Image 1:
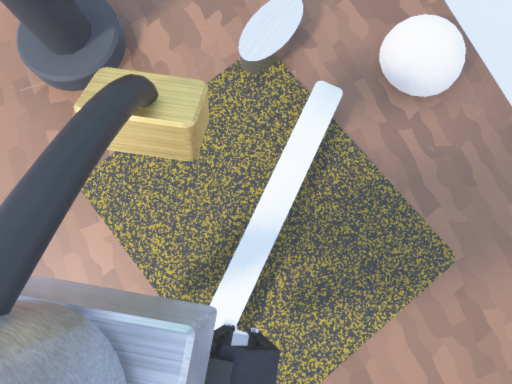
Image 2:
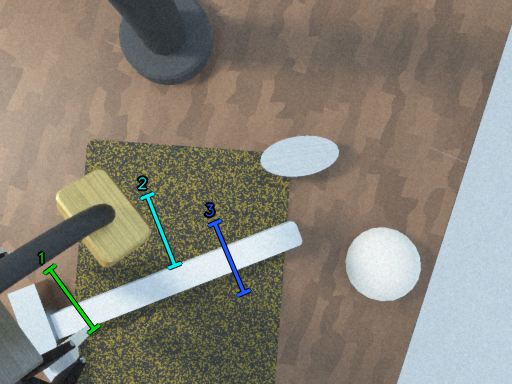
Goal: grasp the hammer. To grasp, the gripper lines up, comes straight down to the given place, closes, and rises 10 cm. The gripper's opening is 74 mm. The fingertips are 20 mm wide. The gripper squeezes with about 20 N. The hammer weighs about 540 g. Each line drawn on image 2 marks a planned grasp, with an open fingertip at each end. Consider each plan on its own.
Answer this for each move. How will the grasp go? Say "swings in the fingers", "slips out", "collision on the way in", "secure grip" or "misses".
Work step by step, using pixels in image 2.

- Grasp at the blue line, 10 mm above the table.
Open fingertips: [214, 223] and [243, 292]
Way in: clear.
The fingers overlap it by 10 mm from their tips.
Width at the pads: 24 mm
Once gripped, the pads press on it head-on.
Weight: about 540 g
Center of mass: [62, 319], 173 mm horizontally from the middle of where it's gripped
That's more twist than the pads can resist.
Answer: swings in the fingers

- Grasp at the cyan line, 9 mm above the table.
Open fingertips: [147, 196] and [174, 265]
Way in: a finger hits the hammer at [182, 264].
Answer: collision on the way in
